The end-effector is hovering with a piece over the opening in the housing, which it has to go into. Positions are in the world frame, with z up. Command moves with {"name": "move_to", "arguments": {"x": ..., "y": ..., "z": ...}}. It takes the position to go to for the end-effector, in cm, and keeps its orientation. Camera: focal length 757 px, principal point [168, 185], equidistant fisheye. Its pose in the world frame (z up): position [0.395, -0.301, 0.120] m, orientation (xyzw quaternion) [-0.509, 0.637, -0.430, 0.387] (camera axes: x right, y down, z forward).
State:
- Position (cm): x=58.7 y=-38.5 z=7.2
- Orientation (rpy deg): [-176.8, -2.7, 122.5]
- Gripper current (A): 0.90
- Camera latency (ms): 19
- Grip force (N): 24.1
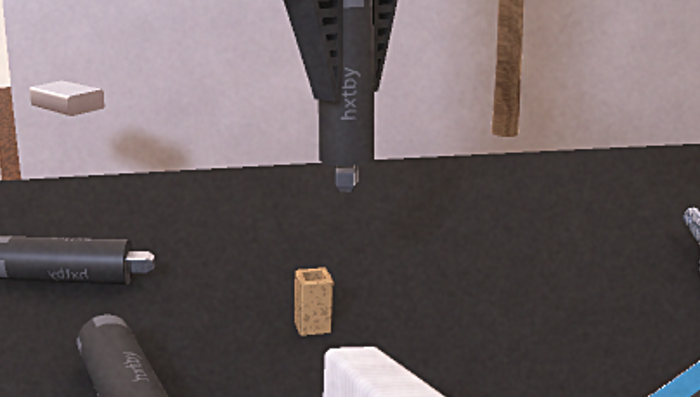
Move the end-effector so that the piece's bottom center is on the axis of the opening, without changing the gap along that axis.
{"name": "move_to", "arguments": {"x": 58.8, "y": -37.6, "z": 7.2}}
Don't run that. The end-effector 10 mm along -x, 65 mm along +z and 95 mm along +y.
{"name": "move_to", "arguments": {"x": 57.7, "y": -29.0, "z": 13.7}}
